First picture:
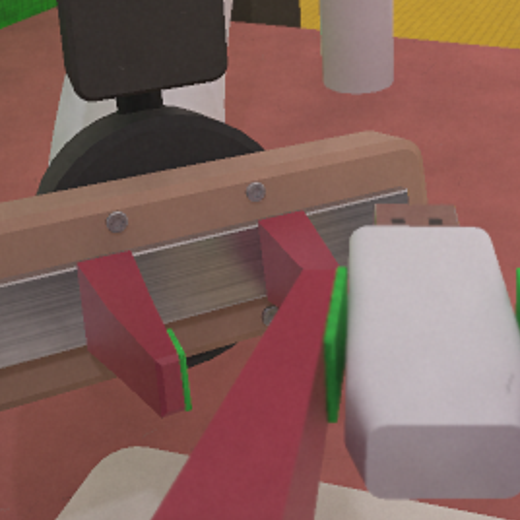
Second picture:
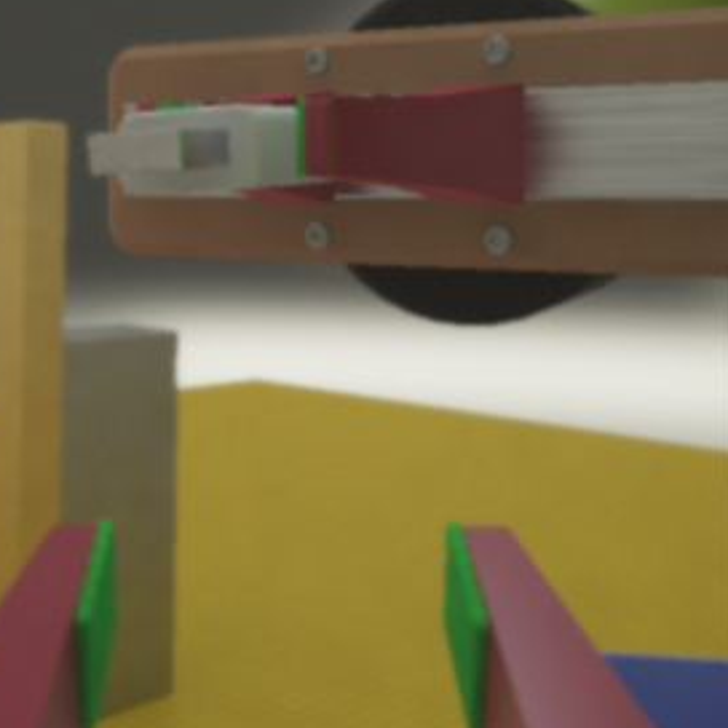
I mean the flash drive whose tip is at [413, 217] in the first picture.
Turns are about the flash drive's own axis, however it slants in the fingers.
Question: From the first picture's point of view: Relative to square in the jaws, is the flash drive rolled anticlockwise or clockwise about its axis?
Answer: clockwise
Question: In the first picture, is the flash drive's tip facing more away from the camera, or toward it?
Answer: away
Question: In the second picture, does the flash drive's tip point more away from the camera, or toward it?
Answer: toward
